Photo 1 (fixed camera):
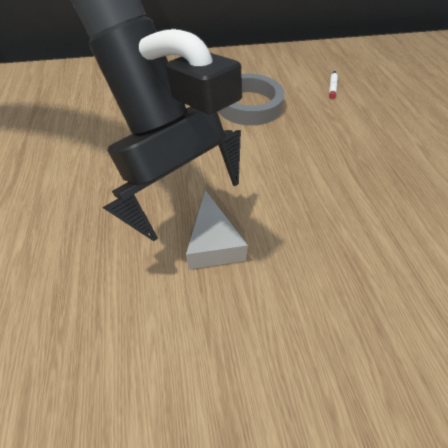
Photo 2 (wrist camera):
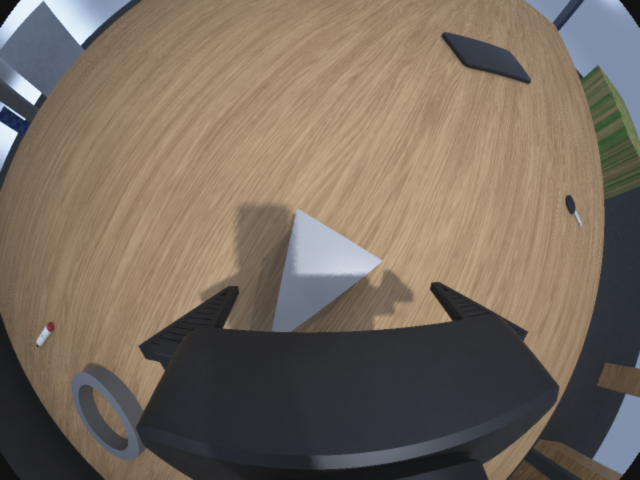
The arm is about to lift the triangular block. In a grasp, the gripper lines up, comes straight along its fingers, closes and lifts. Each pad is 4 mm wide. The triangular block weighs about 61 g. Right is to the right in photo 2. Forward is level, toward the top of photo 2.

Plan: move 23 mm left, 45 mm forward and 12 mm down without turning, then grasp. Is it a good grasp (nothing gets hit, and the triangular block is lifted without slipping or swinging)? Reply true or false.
false
